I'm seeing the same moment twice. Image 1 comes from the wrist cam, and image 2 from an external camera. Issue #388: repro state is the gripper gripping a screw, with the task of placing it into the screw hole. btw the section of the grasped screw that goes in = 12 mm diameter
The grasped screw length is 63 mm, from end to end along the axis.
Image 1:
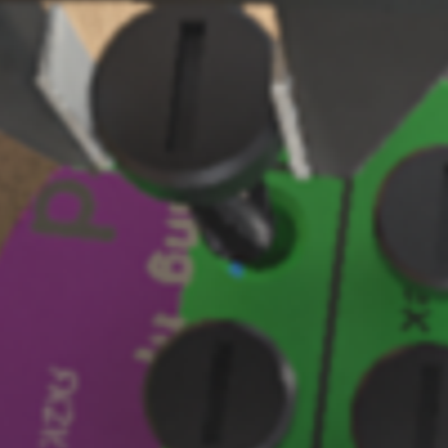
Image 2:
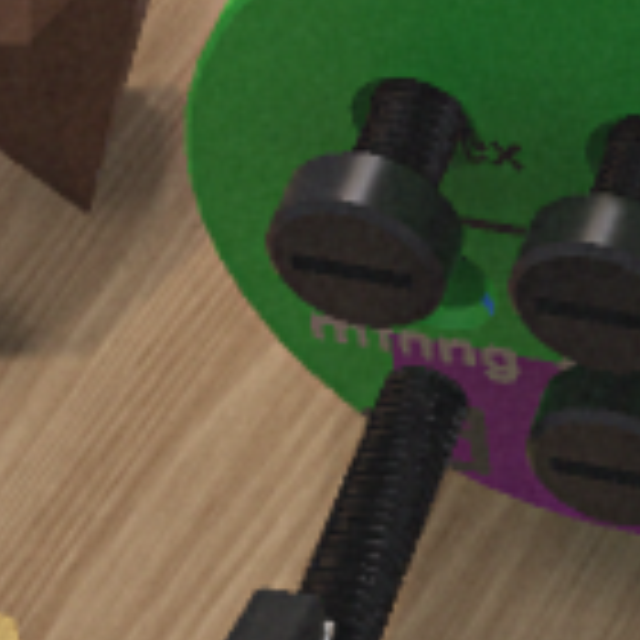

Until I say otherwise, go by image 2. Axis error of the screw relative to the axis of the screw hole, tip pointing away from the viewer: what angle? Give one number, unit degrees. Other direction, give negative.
0
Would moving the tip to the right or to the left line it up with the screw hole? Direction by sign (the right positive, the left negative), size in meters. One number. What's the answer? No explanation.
-0.0041
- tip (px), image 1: (238, 228)
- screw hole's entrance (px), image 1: (258, 232)
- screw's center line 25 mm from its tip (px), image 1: (221, 182)
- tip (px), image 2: (427, 393)
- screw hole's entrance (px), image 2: (436, 286)
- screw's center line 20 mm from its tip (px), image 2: (379, 514)
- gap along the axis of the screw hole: 0.0168 m
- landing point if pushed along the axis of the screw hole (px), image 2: (465, 297)
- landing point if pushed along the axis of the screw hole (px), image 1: (248, 254)
